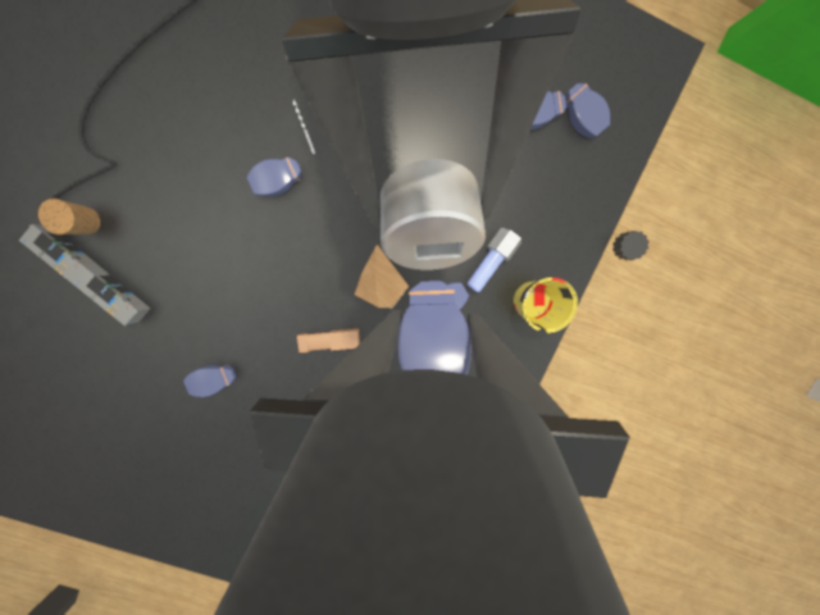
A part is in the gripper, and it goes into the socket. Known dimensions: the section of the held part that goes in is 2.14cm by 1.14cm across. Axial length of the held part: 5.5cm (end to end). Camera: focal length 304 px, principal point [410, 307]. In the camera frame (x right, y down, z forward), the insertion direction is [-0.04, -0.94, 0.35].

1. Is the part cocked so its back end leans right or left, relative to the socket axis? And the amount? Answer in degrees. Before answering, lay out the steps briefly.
Tip at [431, 283]
30 mm back along its center line: [433, 340]
If it were straight, that would be at [435, 341]
The difference has a component of 1.6 px left
At about 2.11 px/mm, that's 1.6 / 2.11 = 0.8 mm
Its back end leans asin(0.8 / 30) = 2° that way, so its tip points right
Answer: Left, 2°

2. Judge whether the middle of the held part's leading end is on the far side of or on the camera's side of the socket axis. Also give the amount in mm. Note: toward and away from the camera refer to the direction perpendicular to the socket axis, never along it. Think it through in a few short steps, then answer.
Tip at [431, 283], socket at [438, 251]
Gap along the axis ≈ 17.4 mm
Pushed straight in, it lands at [428, 253]
Its miss has a component of 1.6 px away from the camera
Scale that way ≈ 0.98 px/mm
Offset = 1.6 / 0.98 = 1.6 mm
Answer: Far side, 1.6 mm

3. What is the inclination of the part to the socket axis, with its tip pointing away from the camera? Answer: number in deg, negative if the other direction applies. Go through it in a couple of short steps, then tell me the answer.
If it were straight, the part would be seen about 65° from end-on
It's seen about 64° from end-on
Its back end leans 65 - 64 = 1° towards the camera, so its tip points away from the camera
Answer: 1

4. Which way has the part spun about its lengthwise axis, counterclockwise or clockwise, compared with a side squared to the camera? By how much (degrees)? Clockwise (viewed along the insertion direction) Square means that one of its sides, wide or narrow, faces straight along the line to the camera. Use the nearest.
Clockwise, 1°
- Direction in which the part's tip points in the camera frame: [-0.01, -0.93, 0.37]
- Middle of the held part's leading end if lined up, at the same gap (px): [441, 281]
